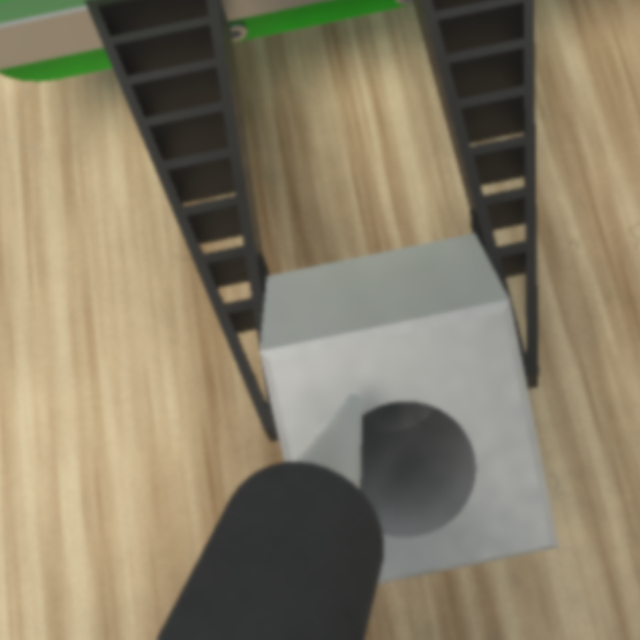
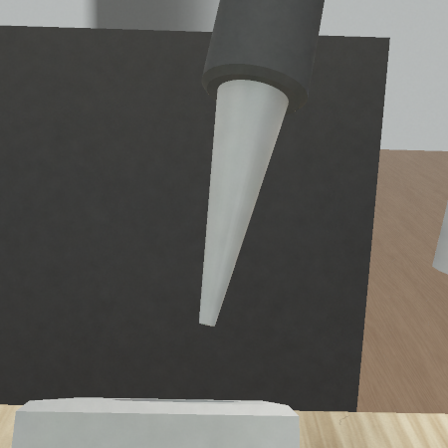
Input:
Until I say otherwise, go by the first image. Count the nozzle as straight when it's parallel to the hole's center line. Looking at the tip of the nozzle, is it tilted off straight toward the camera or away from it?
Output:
Away

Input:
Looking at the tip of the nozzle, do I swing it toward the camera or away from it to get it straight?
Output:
Toward

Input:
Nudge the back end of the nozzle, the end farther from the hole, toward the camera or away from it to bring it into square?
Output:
Away from it

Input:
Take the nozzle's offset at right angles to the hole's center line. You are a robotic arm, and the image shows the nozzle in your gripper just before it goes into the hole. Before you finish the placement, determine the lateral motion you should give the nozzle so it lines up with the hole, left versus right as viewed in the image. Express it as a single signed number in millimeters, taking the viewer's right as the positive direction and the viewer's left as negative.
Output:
+5.0 mm

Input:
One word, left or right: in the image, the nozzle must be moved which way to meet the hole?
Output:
right

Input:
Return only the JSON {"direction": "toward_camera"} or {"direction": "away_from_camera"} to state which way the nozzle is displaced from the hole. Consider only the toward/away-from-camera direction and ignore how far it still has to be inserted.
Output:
{"direction": "toward_camera"}

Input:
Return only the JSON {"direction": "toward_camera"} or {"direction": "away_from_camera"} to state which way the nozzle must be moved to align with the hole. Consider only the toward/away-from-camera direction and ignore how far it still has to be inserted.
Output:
{"direction": "away_from_camera"}

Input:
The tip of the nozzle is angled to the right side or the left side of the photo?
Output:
It is angled to the right side.

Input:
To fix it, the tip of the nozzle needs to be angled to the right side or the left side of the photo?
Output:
It needs to be angled to the left side.
